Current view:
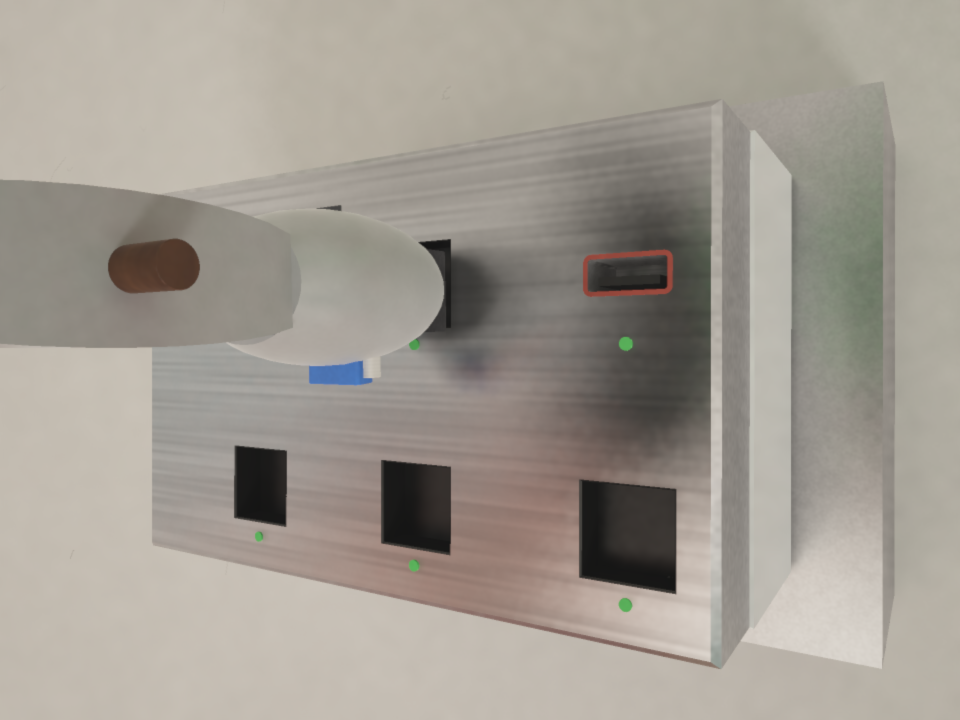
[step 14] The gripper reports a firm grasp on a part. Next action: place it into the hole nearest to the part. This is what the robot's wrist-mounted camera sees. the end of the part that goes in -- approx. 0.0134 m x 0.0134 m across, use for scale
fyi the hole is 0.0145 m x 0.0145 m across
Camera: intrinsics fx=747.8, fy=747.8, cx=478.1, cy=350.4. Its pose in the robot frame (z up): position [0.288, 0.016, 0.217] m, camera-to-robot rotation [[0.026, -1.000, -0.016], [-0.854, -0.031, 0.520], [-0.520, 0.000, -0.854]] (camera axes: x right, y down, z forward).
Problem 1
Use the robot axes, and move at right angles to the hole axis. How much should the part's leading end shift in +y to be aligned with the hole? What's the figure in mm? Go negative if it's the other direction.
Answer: 1
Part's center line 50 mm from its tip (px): [157, 280]
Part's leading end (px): [415, 293]
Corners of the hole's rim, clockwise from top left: [382, 246], [449, 240], [449, 325], [382, 327]
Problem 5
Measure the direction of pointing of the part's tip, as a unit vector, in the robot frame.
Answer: [0.04, -0.01, -1.00]
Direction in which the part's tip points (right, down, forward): [0.53, -0.03, 0.85]
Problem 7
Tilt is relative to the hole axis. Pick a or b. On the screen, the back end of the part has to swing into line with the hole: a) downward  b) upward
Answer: b
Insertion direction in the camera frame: [0.52, 0.00, 0.85]
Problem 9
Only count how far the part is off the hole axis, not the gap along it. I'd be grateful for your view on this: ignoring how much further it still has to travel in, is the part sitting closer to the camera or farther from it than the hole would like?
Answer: closer
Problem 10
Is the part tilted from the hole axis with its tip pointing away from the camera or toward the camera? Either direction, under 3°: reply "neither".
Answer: neither
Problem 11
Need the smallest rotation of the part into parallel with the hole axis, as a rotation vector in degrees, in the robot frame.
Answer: [1, 2, 0]
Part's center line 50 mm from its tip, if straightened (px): [161, 265]
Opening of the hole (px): [415, 285]
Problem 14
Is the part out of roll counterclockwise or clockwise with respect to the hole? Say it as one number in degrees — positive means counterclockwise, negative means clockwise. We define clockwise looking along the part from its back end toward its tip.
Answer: 0.1
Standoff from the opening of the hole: 1 mm
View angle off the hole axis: 36.5°
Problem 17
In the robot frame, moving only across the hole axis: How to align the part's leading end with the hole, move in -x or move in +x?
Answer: +x
